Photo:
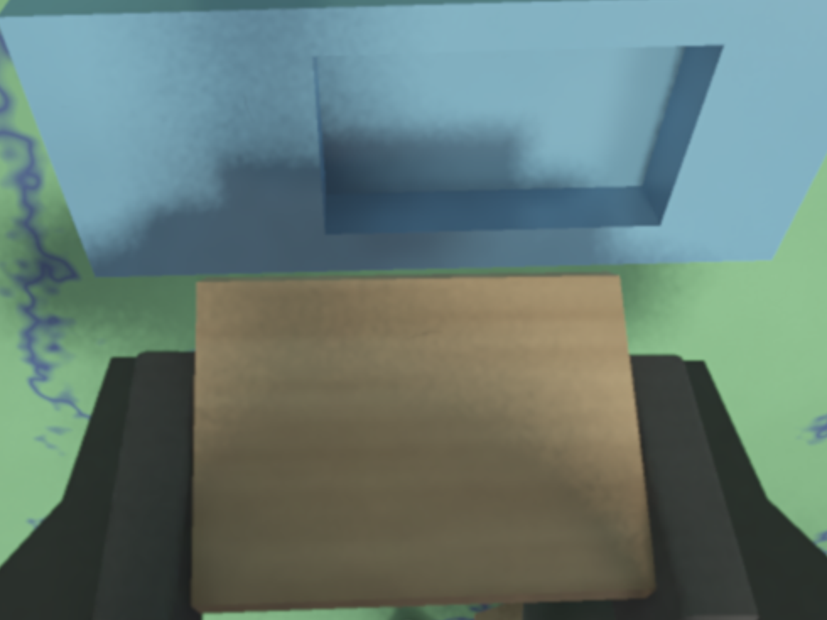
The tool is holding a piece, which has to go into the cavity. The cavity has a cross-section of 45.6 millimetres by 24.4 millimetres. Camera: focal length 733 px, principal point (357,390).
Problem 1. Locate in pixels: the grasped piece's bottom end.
(400,306)
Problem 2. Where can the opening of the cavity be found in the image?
(503,149)
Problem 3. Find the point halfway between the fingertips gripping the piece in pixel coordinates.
(406,391)
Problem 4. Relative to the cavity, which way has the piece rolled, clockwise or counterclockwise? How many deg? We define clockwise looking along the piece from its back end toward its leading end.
Clockwise, 3°
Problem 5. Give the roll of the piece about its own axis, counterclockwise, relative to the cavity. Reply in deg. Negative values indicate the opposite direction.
-3
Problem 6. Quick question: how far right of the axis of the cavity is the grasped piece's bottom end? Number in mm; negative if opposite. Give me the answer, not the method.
-15
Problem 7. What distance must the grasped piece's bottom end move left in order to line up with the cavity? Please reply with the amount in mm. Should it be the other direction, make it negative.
-15
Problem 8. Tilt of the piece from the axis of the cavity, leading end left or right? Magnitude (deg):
Right, 5°
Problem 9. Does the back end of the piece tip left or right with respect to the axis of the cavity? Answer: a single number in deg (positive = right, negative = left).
-5
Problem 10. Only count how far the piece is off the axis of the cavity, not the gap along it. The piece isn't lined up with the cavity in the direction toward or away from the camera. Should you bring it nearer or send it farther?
Nearer
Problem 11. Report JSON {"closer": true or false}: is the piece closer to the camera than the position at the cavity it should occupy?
{"closer": false}
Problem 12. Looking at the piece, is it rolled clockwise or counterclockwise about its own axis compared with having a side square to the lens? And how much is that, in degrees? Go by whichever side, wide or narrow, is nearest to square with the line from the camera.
Clockwise, 7°
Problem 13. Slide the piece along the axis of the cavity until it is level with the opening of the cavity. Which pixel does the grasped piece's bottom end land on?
(392,197)
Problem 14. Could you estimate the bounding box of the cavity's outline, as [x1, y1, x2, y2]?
[312, 44, 724, 234]
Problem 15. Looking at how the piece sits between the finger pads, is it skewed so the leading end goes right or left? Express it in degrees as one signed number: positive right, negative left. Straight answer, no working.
-2
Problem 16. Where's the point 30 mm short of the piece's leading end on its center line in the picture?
(413,582)
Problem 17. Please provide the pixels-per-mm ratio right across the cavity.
8.3
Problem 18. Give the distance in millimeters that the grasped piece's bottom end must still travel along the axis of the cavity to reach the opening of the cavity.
21 mm
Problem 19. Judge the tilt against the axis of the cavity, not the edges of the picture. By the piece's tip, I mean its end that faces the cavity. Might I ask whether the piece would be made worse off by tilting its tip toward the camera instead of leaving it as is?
Yes
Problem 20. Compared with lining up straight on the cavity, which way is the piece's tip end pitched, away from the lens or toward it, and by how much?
Toward the lens, 27°
